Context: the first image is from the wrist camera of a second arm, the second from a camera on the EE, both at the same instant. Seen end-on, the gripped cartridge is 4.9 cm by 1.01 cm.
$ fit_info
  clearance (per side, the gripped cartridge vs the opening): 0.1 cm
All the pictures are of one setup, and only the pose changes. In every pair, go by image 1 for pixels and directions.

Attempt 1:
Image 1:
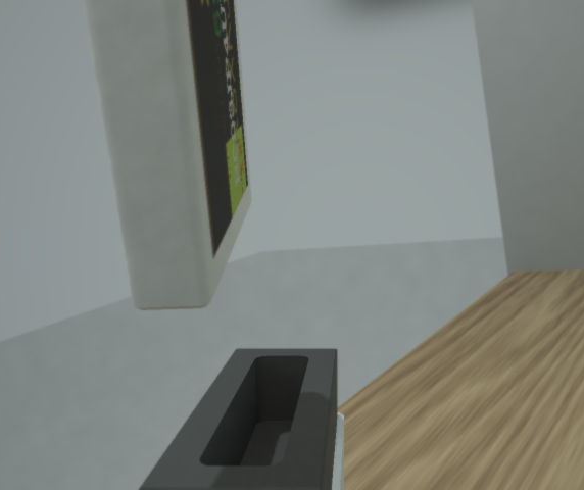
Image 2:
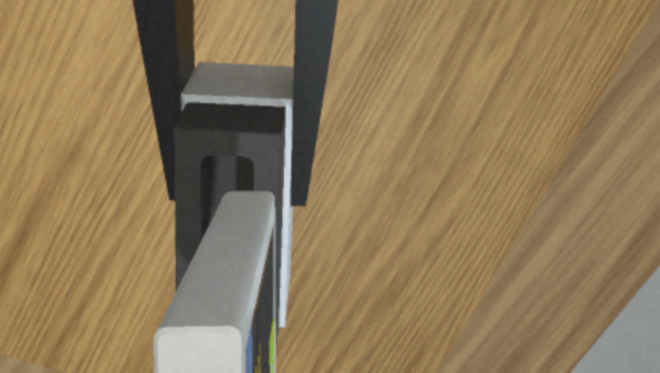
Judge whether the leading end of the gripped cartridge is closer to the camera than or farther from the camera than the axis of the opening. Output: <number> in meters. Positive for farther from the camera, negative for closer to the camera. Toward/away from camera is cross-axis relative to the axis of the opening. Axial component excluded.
-0.0038

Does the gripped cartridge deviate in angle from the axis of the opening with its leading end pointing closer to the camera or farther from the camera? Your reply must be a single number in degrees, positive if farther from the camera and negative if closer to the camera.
13.7

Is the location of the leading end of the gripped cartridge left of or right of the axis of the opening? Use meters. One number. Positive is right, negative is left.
-0.0096

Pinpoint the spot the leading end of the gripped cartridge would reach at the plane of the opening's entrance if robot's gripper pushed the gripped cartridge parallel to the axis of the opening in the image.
(211, 410)

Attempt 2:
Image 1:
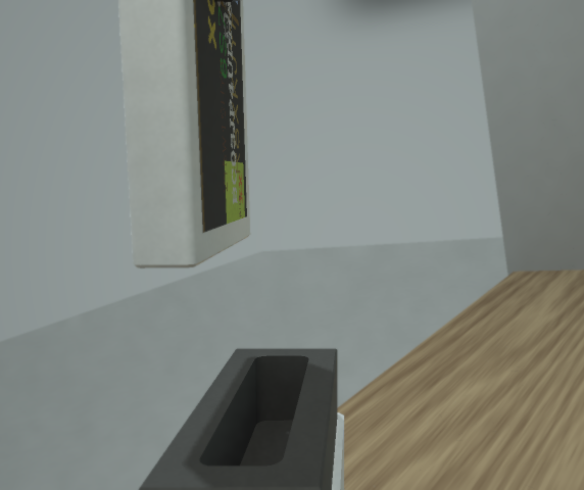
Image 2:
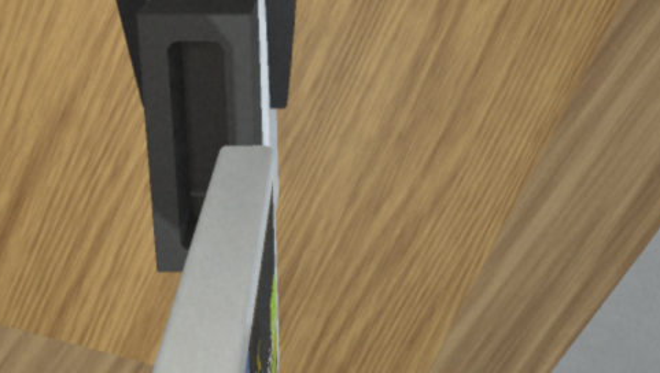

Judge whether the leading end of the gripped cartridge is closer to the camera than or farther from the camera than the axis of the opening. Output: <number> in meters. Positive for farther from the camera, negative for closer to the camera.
0.0134

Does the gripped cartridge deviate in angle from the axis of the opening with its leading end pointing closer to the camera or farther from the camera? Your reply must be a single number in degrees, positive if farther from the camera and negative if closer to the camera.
-0.1

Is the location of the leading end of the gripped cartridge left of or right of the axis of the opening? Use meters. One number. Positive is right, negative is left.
-0.0108

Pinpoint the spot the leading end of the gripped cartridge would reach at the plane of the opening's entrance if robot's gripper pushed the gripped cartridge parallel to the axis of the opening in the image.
(208, 378)

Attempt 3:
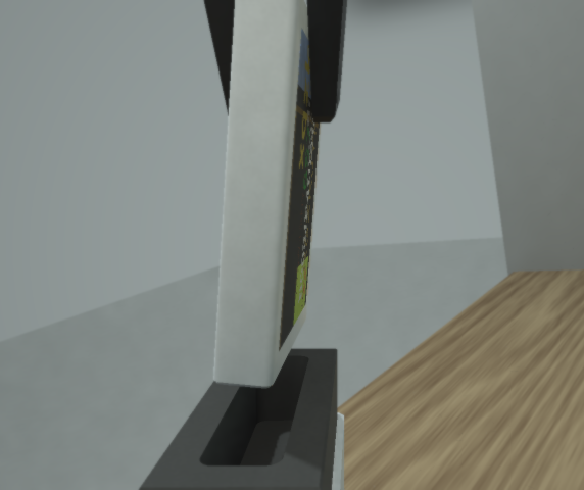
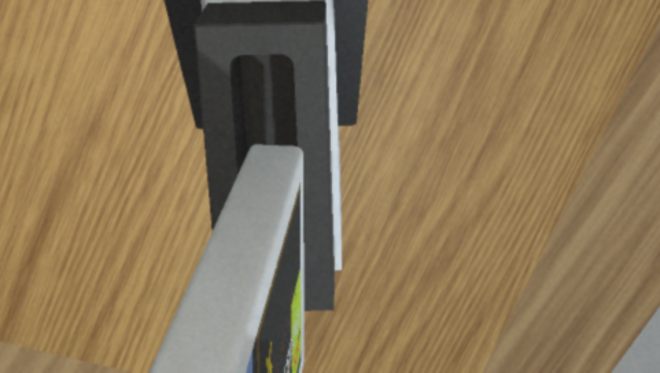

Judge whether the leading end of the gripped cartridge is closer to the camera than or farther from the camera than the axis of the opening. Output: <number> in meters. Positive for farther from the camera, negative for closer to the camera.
0.0149

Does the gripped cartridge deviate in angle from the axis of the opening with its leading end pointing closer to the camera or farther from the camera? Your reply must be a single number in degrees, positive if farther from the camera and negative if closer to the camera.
0.8

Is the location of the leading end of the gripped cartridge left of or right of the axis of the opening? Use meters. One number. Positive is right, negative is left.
0.0007

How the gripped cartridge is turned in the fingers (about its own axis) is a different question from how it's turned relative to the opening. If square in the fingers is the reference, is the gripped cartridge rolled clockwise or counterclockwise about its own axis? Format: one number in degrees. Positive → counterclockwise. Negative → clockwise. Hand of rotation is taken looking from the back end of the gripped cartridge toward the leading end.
-0.4

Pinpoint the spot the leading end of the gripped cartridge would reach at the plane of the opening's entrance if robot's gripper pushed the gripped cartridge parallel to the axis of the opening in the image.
(268, 371)
